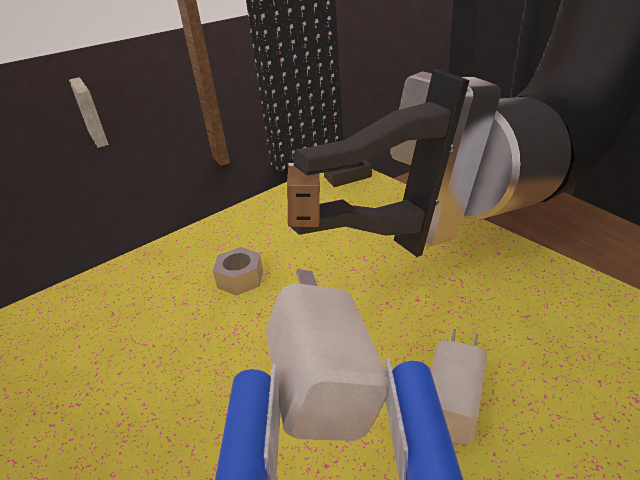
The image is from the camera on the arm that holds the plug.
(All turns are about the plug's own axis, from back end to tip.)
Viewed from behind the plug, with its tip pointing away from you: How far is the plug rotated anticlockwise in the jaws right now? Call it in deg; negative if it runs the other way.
-21

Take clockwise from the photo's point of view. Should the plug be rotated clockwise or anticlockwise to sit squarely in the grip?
Anticlockwise

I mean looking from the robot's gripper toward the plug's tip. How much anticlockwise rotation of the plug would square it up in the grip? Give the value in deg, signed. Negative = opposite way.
21

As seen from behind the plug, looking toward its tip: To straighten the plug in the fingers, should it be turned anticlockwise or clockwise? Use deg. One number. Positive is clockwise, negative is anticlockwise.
-21
